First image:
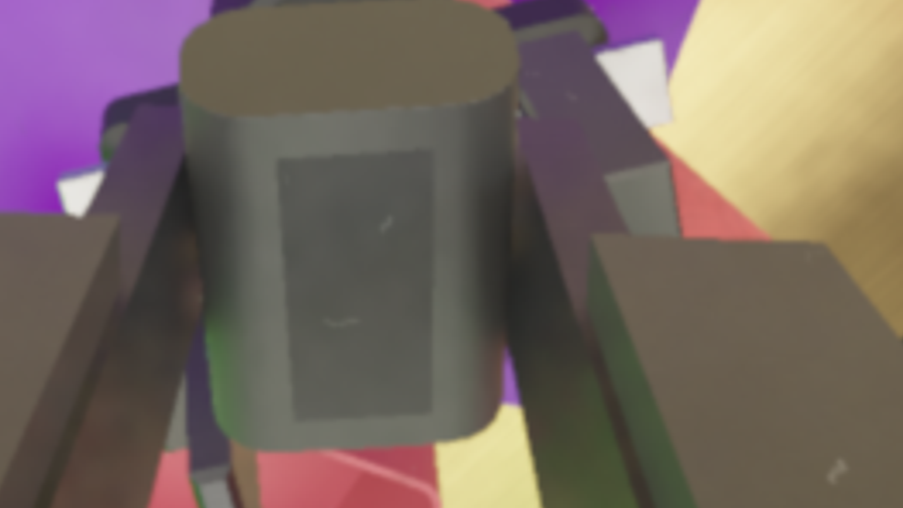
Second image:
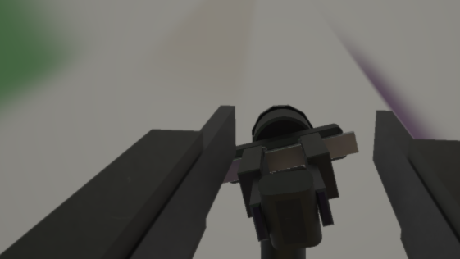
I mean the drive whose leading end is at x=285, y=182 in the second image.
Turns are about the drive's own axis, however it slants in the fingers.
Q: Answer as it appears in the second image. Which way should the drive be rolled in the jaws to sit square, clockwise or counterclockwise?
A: Counterclockwise
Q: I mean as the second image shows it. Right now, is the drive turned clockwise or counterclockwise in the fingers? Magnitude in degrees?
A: Clockwise, 6°
